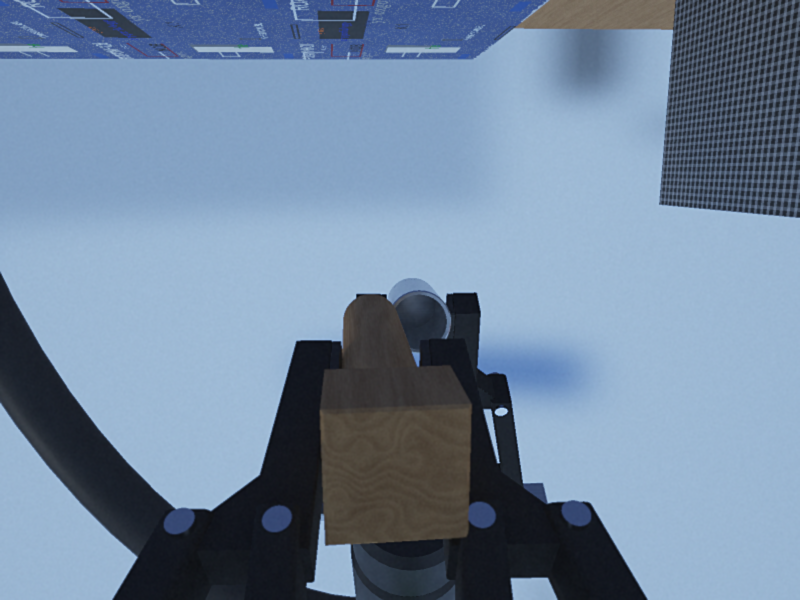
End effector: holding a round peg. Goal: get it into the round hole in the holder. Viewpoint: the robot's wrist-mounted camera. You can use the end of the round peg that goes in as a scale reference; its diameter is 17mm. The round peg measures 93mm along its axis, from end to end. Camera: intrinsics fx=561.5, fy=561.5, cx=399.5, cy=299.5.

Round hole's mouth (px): (419, 322)
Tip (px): (370, 320)
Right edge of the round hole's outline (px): (446, 322)
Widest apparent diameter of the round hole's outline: 55 px
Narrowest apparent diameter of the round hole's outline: 54 px
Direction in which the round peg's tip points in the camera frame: [-0.09, -0.21, 0.97]
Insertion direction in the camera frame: [-0.02, -0.12, 0.99]
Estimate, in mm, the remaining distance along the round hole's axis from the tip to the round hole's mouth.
Unclear when looking along the axis: probably 0 to 4 mm. A side view would help.
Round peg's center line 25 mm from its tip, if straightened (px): (368, 335)
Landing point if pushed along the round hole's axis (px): (370, 320)
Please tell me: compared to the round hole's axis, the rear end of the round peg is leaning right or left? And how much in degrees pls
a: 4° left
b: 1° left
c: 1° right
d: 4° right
d
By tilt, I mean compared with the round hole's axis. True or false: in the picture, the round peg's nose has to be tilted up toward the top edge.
False
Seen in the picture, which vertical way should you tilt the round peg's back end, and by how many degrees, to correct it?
Up, 5°
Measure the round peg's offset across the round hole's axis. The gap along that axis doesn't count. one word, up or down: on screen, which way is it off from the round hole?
up
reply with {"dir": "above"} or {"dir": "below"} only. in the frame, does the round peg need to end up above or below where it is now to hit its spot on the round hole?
{"dir": "below"}
